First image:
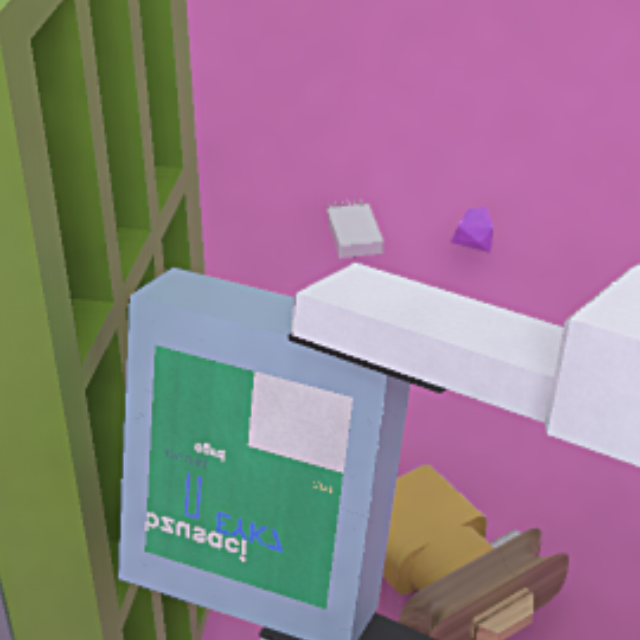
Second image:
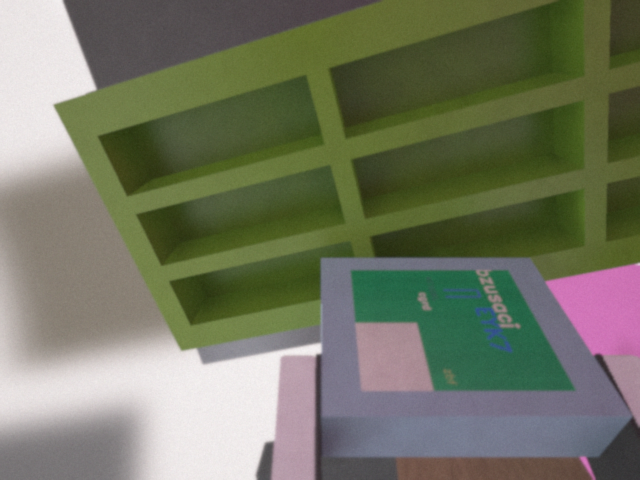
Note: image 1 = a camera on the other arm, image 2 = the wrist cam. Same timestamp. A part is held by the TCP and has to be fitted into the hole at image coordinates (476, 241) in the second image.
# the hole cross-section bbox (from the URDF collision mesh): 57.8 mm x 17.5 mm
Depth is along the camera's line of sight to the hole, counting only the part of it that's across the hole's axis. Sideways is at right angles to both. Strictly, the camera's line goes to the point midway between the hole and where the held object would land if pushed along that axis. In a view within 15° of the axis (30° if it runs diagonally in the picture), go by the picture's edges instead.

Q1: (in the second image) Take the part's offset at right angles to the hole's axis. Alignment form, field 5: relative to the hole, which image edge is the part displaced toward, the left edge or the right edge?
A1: Left edge

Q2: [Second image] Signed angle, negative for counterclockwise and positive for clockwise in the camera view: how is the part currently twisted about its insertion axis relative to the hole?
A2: 16°

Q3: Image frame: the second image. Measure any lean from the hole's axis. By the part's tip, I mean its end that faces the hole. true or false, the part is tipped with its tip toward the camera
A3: true

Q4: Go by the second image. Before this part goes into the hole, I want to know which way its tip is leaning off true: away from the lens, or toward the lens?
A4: Toward the lens

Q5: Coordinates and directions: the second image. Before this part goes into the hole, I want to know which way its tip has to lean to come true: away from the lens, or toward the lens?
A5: Away from the lens
